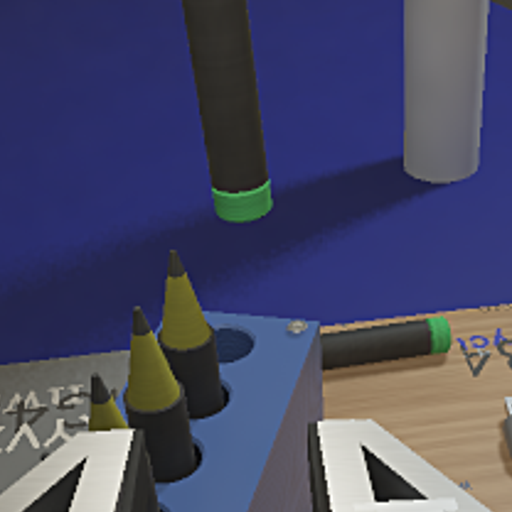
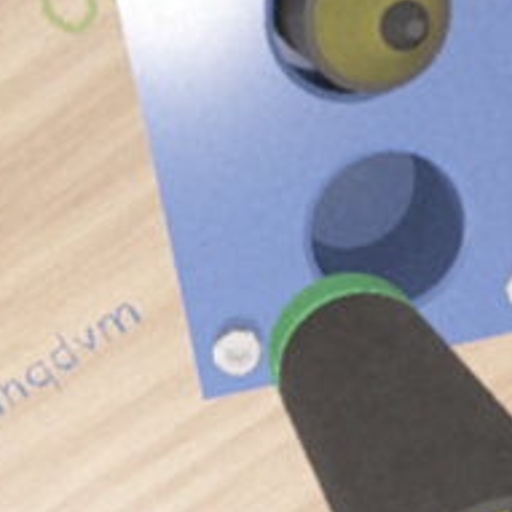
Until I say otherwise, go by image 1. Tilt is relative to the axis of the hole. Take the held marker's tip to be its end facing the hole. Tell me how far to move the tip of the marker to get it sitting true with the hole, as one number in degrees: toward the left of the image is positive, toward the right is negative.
2°
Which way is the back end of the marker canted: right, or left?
It's canted left.
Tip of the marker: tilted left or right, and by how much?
Right by 2°
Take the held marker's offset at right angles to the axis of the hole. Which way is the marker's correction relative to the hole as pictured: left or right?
Left
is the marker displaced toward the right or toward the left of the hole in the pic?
toward the right
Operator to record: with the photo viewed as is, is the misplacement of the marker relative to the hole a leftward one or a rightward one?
Rightward
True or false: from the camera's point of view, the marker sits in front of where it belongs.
True
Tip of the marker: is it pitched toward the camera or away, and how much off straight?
Toward, 2°
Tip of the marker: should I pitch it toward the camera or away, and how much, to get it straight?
Away, 2°
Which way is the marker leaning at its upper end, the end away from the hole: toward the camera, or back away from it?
Back away from it
